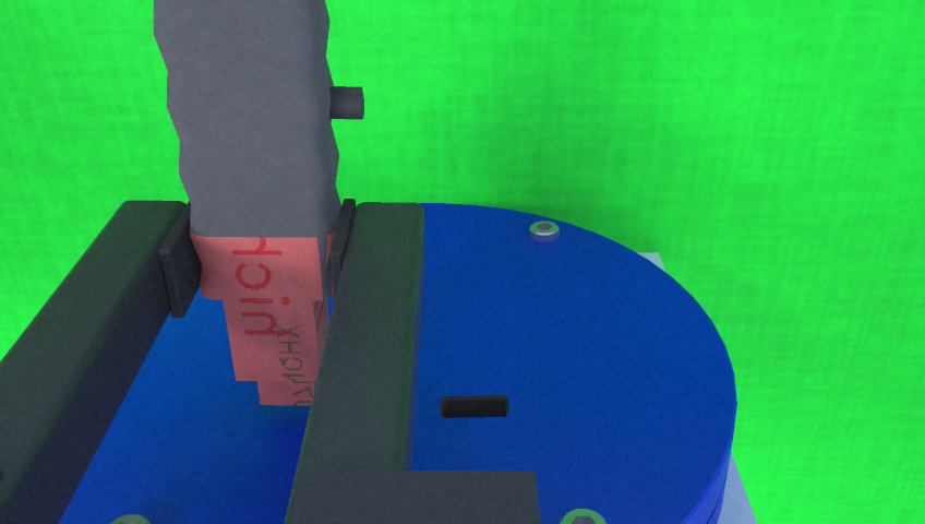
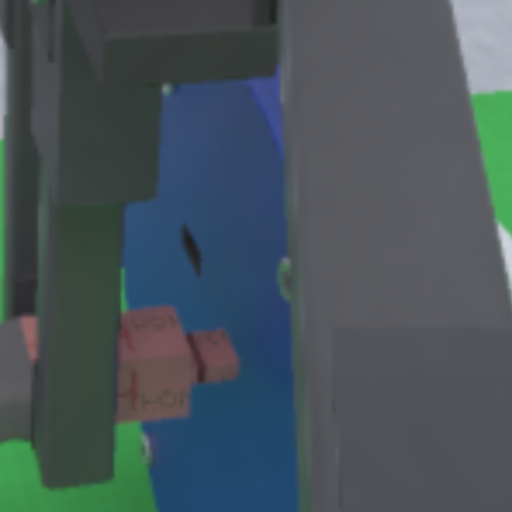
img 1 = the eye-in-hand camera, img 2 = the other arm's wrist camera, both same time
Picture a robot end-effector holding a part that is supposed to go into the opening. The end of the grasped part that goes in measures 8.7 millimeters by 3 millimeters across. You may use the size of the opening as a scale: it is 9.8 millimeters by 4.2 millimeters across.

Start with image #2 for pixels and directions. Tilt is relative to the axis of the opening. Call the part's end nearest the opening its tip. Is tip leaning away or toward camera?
toward

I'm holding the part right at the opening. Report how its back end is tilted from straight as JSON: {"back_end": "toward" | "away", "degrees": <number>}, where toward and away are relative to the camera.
{"back_end": "away", "degrees": 3}

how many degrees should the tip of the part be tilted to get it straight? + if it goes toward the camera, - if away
-3°

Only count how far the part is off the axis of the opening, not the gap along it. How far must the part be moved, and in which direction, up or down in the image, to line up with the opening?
17.3 mm up

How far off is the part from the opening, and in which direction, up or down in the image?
17.3 mm down

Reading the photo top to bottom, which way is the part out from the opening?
Toward the bottom

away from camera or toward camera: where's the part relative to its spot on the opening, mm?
toward camera, 22.8 mm

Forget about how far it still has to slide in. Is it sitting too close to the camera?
Yes

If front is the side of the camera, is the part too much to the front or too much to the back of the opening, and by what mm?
Too much to the front, 22.8 mm.

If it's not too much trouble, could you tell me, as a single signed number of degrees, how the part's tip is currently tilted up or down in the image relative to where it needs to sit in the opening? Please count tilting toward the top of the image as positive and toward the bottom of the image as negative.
-2°

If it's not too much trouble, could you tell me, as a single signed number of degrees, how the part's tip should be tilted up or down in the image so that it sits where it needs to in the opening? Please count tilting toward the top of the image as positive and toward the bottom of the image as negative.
+2°

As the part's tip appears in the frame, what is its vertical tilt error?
Tip tilted down
